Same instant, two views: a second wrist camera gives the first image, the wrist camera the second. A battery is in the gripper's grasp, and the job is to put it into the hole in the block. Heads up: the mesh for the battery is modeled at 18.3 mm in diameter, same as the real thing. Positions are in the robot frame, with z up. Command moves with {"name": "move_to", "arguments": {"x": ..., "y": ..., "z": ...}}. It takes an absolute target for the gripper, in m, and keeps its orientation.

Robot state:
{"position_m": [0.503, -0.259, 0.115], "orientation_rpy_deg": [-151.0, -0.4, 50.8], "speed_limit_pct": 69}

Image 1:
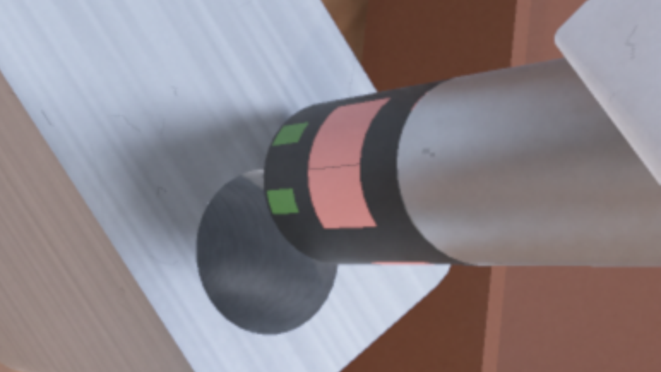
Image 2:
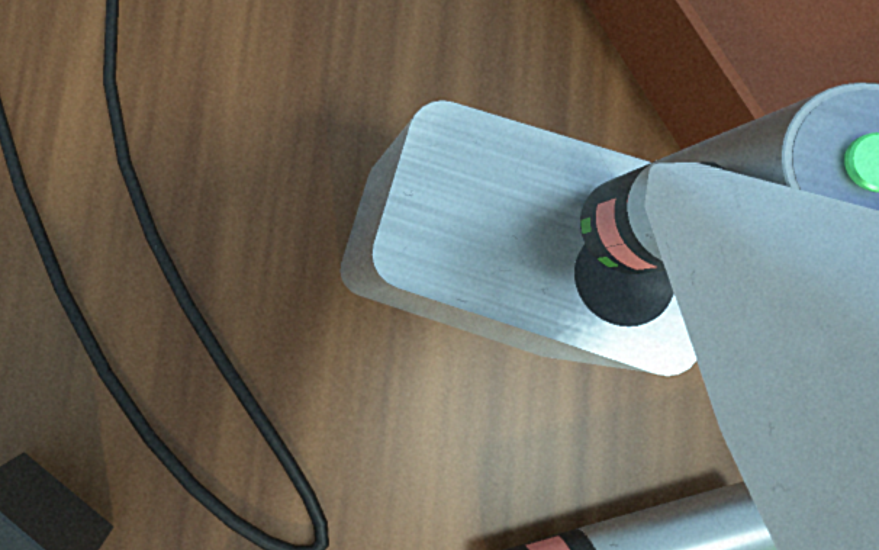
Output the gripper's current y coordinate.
-0.259

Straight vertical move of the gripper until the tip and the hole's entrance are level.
{"name": "move_to", "arguments": {"x": 0.503, "y": -0.259, "z": 0.110}}

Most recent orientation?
[-151.0, -0.4, 50.8]

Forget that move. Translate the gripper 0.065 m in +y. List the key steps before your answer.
Now at [0.503, -0.259, 0.115]
Move by [0.000, 0.065, 0.000]
x: 0.503 + 0.000 = 0.503
y: -0.259 + 0.065 = -0.194
z: 0.115 + 0.000 = 0.115
So: {"name": "move_to", "arguments": {"x": 0.503, "y": -0.194, "z": 0.115}}
